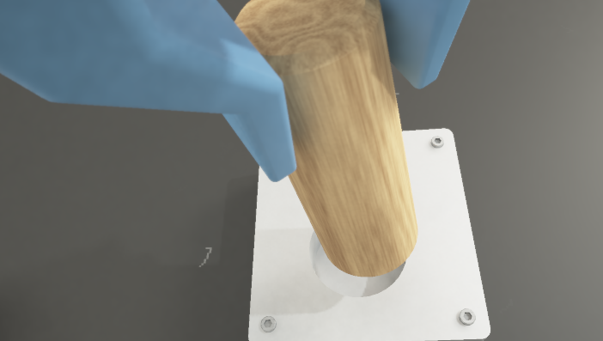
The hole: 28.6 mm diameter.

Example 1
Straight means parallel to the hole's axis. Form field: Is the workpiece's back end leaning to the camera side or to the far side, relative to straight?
The back end leans 8° to the far side.
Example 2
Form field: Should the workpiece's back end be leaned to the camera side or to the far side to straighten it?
The back end should be leaned 8° to the camera side.
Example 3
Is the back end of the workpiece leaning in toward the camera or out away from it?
away
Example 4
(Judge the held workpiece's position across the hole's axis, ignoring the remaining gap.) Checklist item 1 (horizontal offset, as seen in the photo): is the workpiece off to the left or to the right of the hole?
Right
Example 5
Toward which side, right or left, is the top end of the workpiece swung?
left
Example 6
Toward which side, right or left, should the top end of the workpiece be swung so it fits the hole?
right
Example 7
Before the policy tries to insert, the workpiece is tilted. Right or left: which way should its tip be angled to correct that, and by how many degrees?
Left, 8 degrees
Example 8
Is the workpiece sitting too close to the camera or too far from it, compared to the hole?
Too close
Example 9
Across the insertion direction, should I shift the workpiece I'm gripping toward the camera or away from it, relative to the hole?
I should shift it away from the camera.
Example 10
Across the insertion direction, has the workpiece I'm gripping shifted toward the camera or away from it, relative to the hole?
It has shifted toward the camera.
